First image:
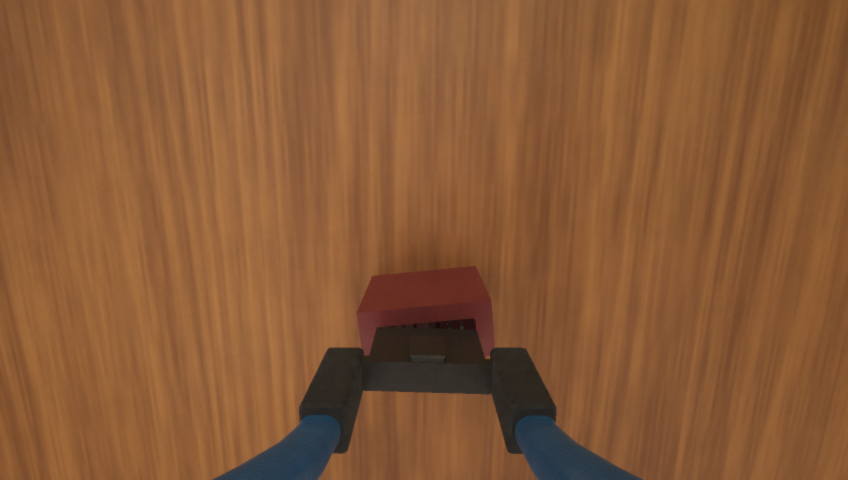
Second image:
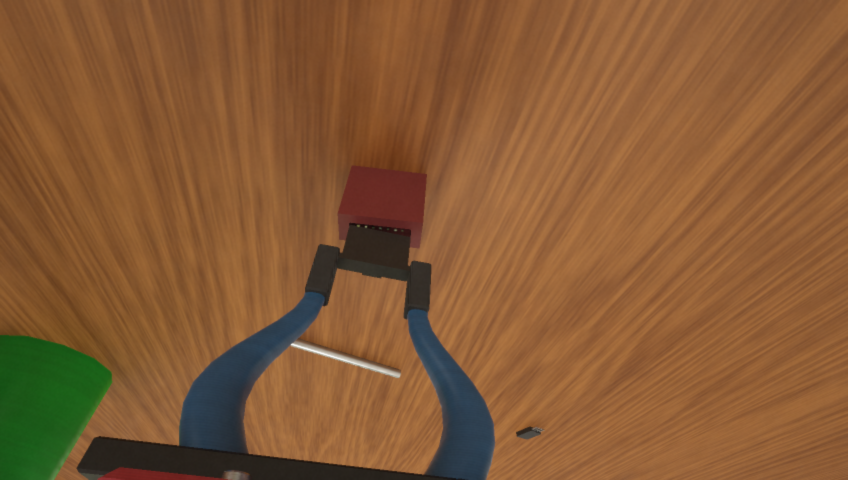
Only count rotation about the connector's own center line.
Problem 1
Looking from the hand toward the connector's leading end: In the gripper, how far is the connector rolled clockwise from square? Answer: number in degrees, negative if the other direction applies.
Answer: 2

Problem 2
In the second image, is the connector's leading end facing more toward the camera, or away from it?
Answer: away
